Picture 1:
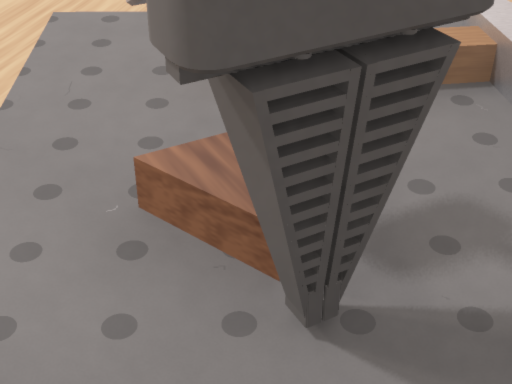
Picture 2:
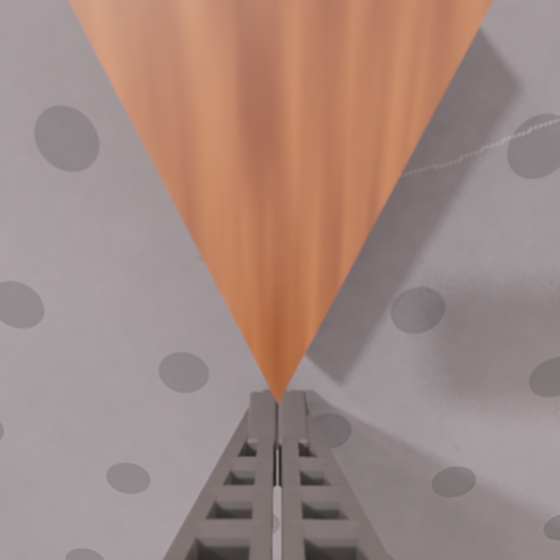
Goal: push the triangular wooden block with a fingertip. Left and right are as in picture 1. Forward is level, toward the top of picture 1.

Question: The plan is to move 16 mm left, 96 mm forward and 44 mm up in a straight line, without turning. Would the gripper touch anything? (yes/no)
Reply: yes
